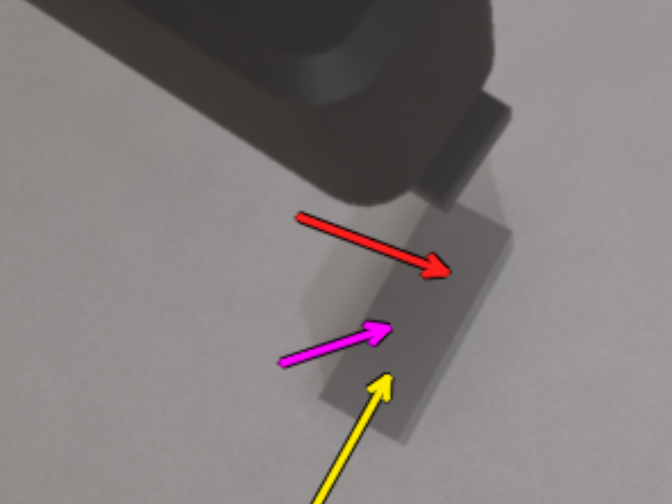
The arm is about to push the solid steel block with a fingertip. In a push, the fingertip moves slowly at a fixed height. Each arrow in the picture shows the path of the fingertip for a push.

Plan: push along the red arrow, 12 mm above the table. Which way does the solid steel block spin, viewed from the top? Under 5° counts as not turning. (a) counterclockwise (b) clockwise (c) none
b
